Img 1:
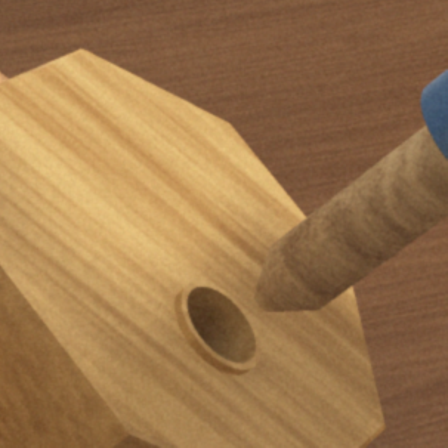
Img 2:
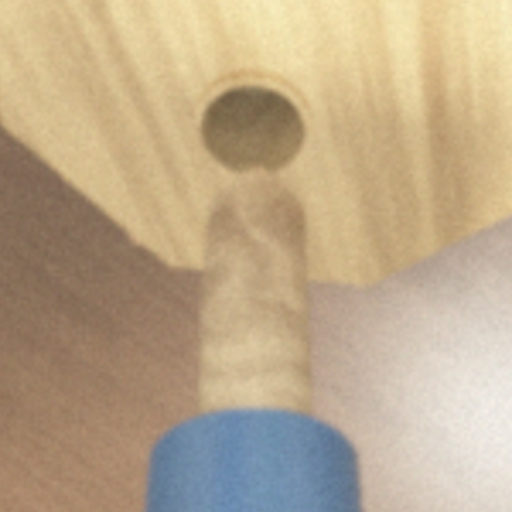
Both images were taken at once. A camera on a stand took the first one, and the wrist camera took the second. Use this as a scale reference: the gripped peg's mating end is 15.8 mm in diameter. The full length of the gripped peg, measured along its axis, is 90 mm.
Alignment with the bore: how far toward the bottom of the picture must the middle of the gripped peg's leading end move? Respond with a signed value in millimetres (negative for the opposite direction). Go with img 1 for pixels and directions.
-1.5
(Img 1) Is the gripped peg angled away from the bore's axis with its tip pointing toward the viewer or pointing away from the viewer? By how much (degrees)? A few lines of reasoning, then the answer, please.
If it were straight, the gripped peg would be seen about 59° from end-on
It's seen about 59° from end-on
Its rear end leans 59 - 59 = 0°
Answer: 0 degrees
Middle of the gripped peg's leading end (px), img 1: (263, 300)
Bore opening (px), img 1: (221, 324)
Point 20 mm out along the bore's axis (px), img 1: (288, 271)
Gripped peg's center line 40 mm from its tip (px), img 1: (408, 192)
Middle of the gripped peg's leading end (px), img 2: (256, 179)
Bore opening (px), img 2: (252, 132)
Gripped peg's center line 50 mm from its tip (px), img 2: (254, 424)
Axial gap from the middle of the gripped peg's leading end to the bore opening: 10.9 mm
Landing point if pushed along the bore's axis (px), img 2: (256, 140)
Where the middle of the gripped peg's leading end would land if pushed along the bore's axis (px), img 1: (227, 328)
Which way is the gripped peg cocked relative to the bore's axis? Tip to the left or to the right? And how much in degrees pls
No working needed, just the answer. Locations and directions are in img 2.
0 degrees
